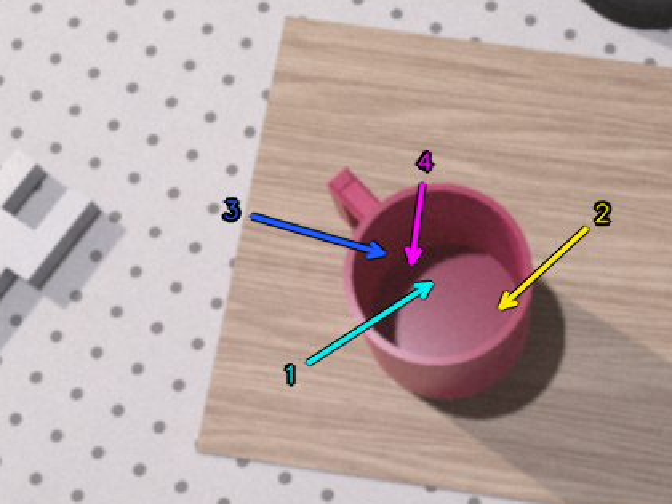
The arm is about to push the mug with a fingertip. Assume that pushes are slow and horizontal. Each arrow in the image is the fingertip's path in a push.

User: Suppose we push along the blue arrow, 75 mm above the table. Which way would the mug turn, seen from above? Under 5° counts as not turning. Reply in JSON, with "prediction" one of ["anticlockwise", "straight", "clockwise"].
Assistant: {"prediction": "straight"}
